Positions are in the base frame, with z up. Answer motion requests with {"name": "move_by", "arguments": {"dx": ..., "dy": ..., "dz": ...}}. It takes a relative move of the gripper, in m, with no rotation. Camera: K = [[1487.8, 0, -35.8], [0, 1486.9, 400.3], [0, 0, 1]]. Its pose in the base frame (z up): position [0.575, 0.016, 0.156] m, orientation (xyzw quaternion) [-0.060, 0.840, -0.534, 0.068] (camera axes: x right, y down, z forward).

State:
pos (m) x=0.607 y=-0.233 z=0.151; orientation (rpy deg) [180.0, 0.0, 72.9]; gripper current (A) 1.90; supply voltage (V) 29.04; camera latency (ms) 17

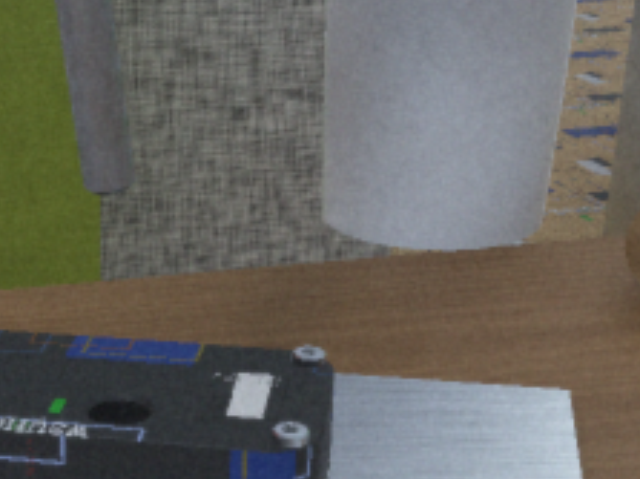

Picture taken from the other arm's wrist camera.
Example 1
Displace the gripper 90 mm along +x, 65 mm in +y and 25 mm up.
{"name": "move_by", "arguments": {"dx": 0.090, "dy": 0.065, "dz": 0.025}}

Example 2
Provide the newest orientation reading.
[180.0, 0.0, 72.9]
